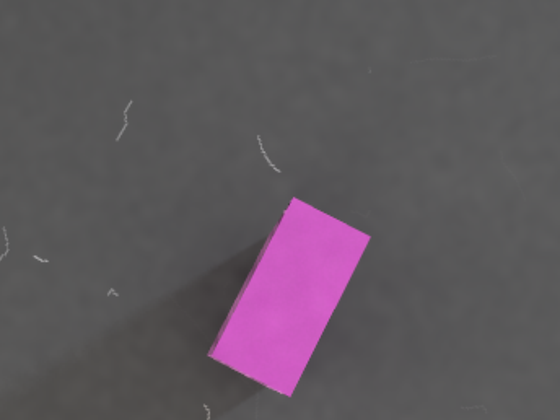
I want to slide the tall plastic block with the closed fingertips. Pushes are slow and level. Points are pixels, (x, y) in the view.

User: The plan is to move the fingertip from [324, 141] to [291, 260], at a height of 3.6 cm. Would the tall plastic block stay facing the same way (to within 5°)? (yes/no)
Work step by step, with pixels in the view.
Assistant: In the view, it goes mostly down.
The center of mass is at [278, 303].
The push's line passes through the center of mass.
Pushing down, through the center of mass, slides it with almost no turn.
Answer: yes
